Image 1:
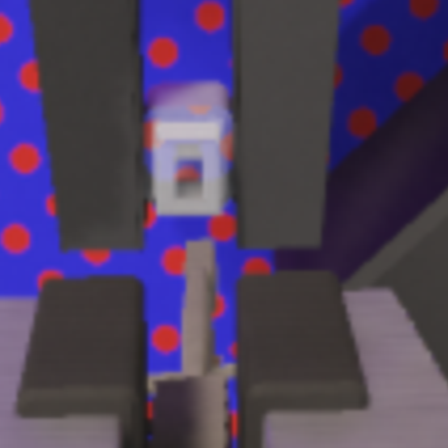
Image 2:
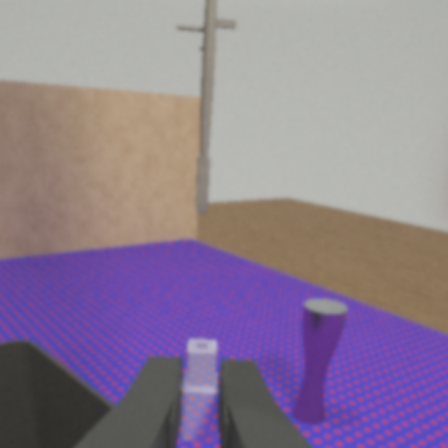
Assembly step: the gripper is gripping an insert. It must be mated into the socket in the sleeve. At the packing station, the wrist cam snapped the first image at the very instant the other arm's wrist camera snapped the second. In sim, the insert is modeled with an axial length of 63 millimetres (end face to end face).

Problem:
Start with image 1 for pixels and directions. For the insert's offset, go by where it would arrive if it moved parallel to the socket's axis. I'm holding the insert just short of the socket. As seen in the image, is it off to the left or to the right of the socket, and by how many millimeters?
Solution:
To the right, 1 mm
